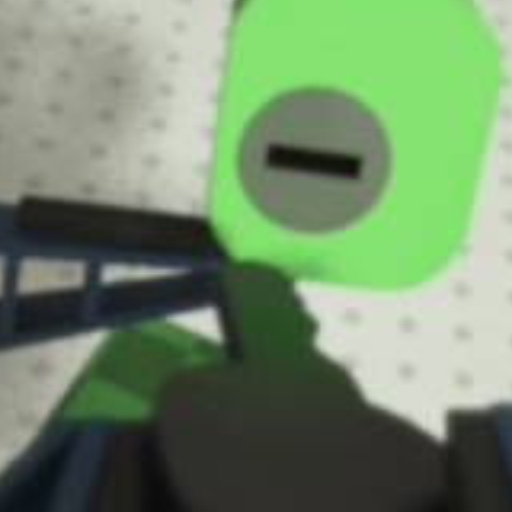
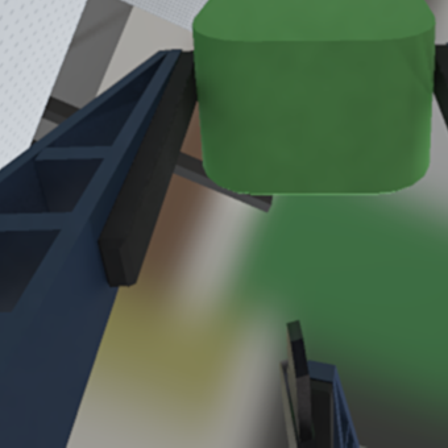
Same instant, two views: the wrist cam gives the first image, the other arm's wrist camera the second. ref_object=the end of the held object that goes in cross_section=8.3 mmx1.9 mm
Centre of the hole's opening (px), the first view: [314, 161]
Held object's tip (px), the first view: [261, 274]
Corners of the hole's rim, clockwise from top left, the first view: [268, 142], [363, 156], [359, 180], [264, 166]
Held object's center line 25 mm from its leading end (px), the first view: [328, 467]
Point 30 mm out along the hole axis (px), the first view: [325, 300]
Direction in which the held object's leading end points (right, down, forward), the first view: [-0.19, -0.40, 0.90]
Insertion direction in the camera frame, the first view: [-0.03, -0.39, 0.92]
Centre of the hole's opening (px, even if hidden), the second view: [297, 149]
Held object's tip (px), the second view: [294, 330]
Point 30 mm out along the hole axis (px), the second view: [302, 328]
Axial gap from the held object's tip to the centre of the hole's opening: 25.2 mm
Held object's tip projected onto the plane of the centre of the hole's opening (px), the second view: [289, 169]
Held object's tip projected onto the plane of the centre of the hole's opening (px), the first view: [265, 163]
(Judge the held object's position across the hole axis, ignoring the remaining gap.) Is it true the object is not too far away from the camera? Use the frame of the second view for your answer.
Yes
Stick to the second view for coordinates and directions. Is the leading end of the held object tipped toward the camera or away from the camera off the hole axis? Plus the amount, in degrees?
Toward, 9°
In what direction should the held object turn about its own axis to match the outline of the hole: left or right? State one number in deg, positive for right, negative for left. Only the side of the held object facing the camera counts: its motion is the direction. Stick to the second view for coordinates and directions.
-16
